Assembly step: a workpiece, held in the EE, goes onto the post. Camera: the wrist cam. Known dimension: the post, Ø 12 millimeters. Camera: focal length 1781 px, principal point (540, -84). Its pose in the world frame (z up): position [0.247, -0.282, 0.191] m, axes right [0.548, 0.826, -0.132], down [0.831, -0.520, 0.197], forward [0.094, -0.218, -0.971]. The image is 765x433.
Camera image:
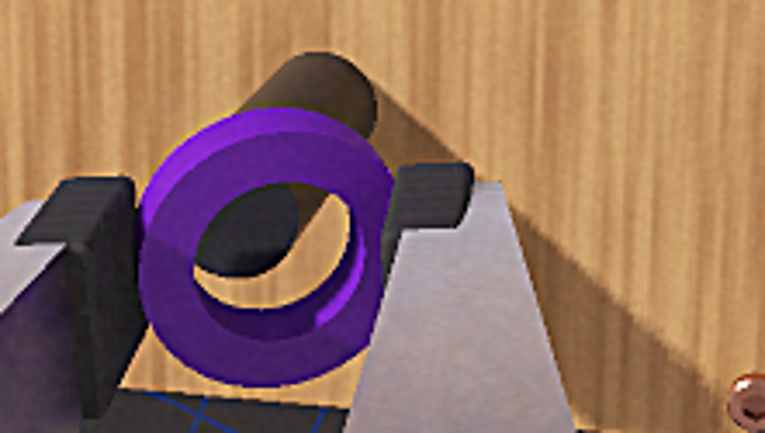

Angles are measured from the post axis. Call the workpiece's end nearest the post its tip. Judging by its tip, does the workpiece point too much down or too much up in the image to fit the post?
up
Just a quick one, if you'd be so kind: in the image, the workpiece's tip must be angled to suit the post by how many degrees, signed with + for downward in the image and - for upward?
+4°
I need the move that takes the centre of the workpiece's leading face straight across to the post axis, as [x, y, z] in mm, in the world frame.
[-2.2, -4.2, 0.0]
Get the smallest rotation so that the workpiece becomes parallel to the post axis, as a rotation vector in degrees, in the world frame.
[20, -18, 0]
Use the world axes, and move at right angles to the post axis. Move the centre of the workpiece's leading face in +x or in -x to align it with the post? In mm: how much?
-x, 2.2 mm
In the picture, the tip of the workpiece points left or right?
left
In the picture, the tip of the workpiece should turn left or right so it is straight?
right
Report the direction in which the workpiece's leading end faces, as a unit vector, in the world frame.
[-0.30, -0.33, -0.89]
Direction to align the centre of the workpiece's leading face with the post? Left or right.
Left
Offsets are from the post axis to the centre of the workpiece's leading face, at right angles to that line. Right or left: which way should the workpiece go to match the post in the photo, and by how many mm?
Left, 4.7 mm
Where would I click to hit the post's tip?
(231, 214)
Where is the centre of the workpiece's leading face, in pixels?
(267, 232)
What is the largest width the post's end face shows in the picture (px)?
138 px
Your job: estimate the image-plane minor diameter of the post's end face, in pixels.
125 px
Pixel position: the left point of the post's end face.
(165, 211)
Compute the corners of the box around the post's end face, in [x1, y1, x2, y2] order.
[165, 148, 298, 279]
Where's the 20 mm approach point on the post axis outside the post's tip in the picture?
(152, 309)
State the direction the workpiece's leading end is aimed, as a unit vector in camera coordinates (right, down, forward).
[-0.32, -0.26, 0.91]
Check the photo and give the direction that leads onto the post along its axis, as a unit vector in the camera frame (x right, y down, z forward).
[0.13, -0.20, 0.97]
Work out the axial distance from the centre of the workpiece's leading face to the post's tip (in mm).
5.0 mm
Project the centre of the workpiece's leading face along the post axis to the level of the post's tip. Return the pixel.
(284, 211)
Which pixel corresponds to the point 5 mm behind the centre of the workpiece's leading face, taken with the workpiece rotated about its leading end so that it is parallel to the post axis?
(250, 255)
